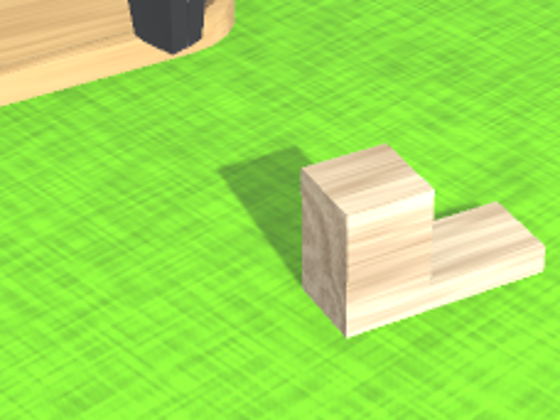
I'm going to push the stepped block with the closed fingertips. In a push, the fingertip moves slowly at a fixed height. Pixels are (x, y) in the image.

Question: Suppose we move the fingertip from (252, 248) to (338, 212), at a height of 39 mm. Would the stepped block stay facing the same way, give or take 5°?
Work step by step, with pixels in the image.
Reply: In the image, it goes mostly right.
The center of mass is at (390, 243). Projected to the push's height, it's at (392, 192).
The push's line passes through the center of mass.
Pushing right, through the center of mass, slides it with almost no turn.
Answer: Yes.
